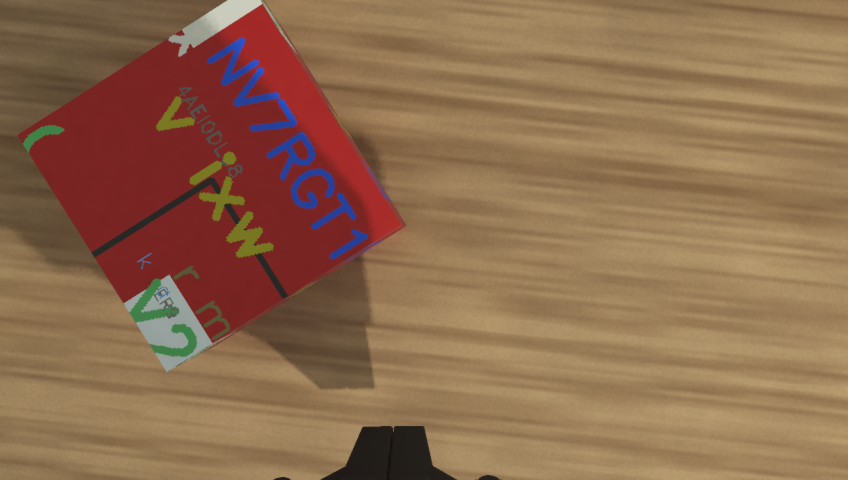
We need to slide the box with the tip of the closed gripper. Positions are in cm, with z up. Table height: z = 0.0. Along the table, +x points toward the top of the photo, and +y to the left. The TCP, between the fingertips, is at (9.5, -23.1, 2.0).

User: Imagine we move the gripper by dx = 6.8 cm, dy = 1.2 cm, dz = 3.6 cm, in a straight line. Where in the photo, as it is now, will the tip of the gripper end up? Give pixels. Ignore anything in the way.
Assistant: (314, 150)

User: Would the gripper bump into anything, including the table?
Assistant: No
